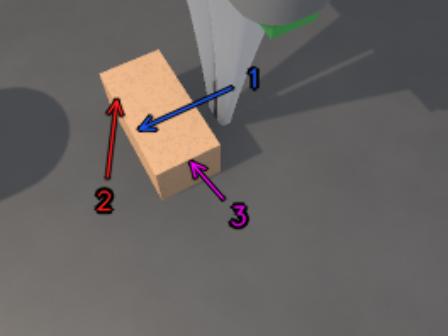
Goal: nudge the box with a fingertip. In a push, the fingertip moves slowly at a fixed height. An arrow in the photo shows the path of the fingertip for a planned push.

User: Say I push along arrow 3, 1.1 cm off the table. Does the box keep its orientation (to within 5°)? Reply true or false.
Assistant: true
